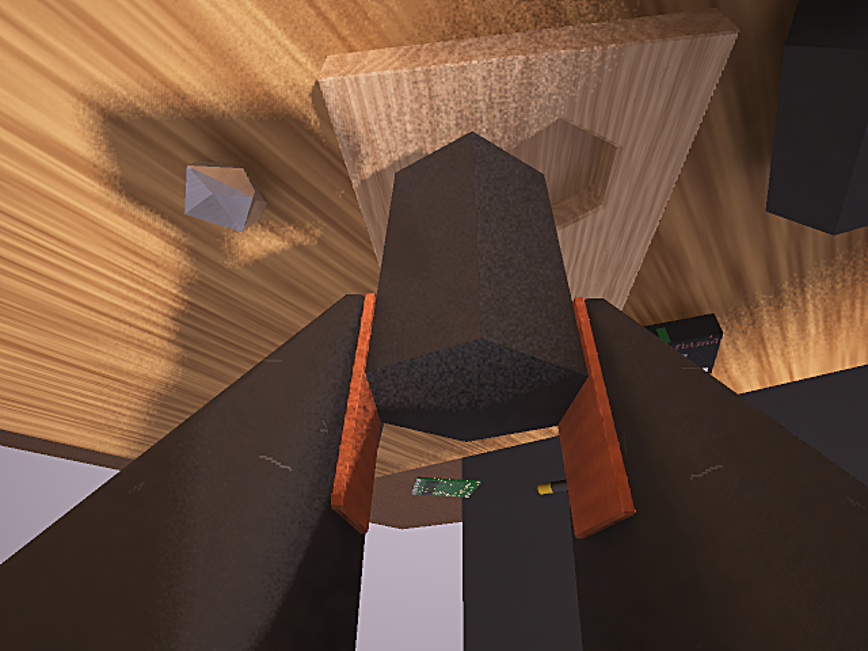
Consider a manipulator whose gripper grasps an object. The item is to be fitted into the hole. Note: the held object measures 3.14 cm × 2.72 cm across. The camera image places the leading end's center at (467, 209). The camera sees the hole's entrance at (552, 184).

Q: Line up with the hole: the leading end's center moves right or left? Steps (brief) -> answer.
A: Leading end at (467, 209), hole at (552, 184)
Gap along the axis ≈ 22.0 mm
Pushed straight in, it lands at (465, 148)
Its miss has a component of 81.5 px left
Scale that way ≈ 4.3 px/mm
Offset = 81.5 / 4.3 = 19.0 mm
Answer: Right

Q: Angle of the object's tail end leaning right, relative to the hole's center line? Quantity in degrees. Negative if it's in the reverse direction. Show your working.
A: Leading end at (467, 209)
30 mm back along its center line: (470, 332)
If it were straight, that would be at (470, 332)
The difference has a component of 0.0 px left
At about 6.4 px/mm, that's 0.0 / 6.4 = 0.0 mm
Its tail end leans asin(0.0 / 30) = 0° that way
Answer: 0

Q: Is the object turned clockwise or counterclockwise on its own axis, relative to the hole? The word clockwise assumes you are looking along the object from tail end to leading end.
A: Clockwise

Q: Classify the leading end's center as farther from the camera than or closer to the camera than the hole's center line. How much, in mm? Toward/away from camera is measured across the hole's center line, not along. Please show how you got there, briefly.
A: Leading end at (467, 209), hole at (552, 184)
Gap along the axis ≈ 22.0 mm
Pushed straight in, it lands at (465, 148)
Its miss has a component of 54.5 px closer to the camera
Scale that way ≈ 3.75 px/mm
Offset = 54.5 / 3.75 = 14.5 mm
Answer: 14.5 mm closer
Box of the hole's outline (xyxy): [497, 124, 616, 231]
